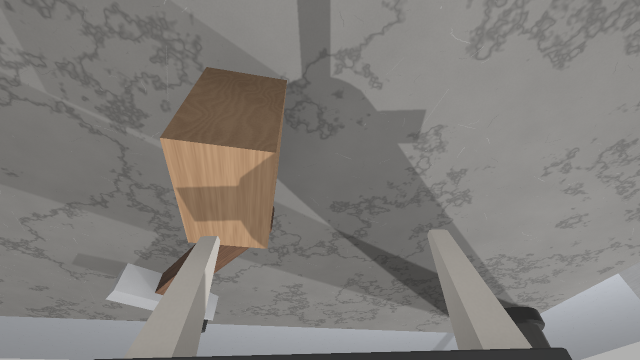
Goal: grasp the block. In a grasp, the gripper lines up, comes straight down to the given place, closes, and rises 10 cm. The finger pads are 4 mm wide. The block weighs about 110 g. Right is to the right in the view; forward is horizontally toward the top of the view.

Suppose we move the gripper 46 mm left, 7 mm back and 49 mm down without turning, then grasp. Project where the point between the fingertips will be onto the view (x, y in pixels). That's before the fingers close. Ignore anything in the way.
(237, 167)

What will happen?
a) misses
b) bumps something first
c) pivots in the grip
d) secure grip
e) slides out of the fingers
d
